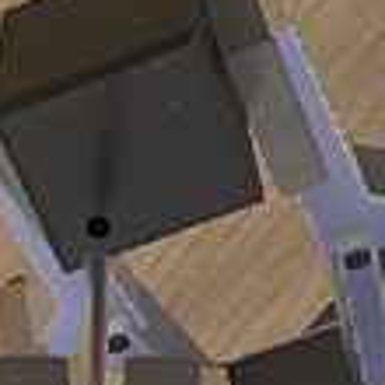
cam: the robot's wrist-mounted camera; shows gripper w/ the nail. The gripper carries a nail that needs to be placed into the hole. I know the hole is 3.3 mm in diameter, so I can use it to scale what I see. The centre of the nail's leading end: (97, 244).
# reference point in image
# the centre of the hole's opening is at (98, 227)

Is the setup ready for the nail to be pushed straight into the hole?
Not yet. Move the nail 1 mm toward the viewer. Then guide it straight in.
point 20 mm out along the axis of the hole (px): (98, 306)
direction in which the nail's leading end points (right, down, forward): [0.03, -0.46, 0.89]
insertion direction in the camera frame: [0.03, -0.46, 0.89]
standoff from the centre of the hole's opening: 2 mm
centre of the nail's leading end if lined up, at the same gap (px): (98, 234)
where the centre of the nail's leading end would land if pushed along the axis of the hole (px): (97, 237)
